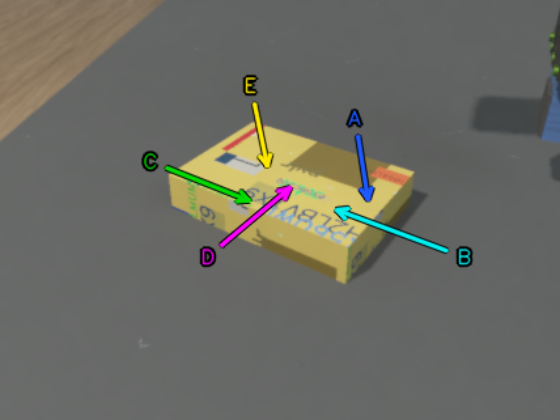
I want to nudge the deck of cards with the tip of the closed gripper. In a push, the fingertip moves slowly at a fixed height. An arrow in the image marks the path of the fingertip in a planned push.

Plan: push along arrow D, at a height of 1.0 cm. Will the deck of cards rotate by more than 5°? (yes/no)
no
